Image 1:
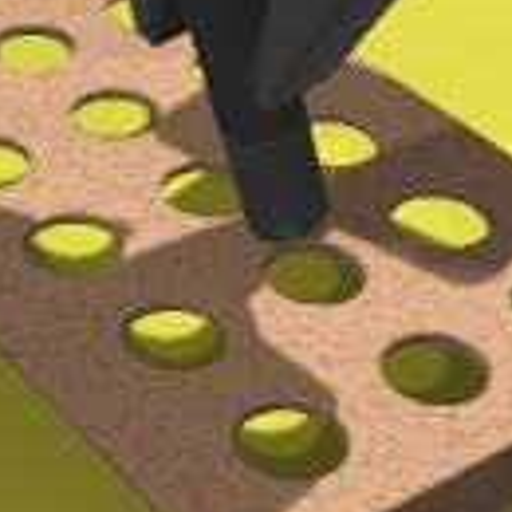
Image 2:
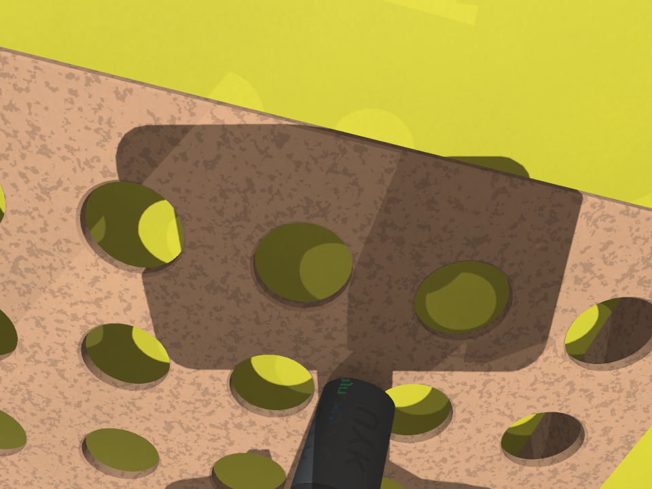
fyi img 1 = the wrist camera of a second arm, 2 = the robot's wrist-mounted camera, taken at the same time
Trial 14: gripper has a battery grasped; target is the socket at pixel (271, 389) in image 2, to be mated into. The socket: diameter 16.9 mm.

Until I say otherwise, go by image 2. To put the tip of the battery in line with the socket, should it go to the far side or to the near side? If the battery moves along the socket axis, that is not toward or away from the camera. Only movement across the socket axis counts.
far side
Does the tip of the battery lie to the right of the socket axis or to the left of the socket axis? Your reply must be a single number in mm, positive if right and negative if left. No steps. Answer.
17.0
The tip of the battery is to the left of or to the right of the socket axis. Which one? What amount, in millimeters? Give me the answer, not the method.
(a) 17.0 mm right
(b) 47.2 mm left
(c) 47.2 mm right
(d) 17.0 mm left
a
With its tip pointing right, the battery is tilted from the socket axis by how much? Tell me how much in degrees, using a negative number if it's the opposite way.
13.7
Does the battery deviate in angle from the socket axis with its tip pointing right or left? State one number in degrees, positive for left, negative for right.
-13.7
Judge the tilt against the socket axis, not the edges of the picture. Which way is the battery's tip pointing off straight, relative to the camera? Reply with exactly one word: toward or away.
toward
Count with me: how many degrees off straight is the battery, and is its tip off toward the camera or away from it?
13.5 degrees, toward the camera.
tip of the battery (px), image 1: (288, 215)
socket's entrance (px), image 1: (208, 187)
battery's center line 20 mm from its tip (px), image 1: (261, 117)
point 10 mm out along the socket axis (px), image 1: (213, 138)
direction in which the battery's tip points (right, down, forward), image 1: [0.32, 0.64, 0.70]
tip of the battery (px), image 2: (358, 399)
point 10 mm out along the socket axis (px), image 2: (264, 430)
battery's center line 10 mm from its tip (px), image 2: (346, 448)
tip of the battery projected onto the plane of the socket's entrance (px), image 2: (358, 390)
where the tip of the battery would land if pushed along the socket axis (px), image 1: (287, 226)
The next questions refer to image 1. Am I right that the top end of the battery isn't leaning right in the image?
Yes
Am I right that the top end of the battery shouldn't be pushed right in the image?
No
